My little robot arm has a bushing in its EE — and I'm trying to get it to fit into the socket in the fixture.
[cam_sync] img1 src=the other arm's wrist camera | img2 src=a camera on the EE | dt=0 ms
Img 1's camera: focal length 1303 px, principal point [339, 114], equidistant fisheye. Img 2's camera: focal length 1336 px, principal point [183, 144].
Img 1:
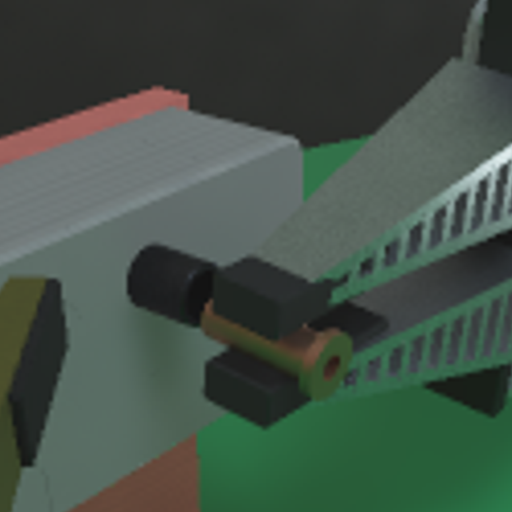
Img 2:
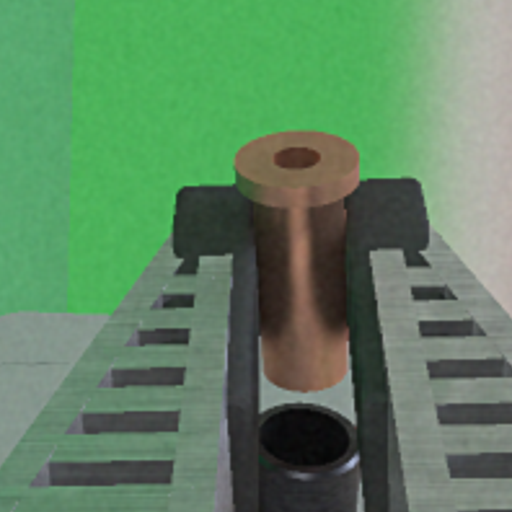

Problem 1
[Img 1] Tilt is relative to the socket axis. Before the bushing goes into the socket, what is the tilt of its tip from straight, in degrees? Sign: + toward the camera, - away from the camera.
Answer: +3°

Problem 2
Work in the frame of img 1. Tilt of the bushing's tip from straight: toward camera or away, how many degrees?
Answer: Toward, 3°

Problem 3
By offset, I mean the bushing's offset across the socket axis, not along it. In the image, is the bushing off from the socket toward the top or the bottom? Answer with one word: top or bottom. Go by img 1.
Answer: bottom

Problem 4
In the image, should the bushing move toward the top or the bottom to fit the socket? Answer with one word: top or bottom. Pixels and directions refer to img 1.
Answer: top

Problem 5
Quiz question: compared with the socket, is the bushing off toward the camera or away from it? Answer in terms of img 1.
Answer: Toward it

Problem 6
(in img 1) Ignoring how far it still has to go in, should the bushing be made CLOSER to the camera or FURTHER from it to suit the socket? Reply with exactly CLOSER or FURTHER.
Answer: FURTHER
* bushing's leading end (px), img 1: [217, 313]
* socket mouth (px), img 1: [204, 295]
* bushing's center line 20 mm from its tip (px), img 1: [316, 360]
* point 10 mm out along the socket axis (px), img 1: [250, 312]
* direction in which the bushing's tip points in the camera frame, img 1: [-0.81, -0.29, 0.51]
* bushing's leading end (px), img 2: [305, 366]
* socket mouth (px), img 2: [304, 436]
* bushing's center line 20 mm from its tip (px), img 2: [297, 186]
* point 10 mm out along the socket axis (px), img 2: [311, 352]
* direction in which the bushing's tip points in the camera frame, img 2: [0.07, 0.89, 0.45]
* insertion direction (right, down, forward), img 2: [-0.03, 0.89, 0.45]
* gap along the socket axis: 5.9 mm
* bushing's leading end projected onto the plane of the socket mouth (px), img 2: [301, 414]
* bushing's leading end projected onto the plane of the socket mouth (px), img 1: [190, 303]

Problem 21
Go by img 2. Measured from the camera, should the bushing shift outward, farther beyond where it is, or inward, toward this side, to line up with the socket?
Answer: Inward

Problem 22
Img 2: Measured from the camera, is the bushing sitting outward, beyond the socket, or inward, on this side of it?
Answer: Outward
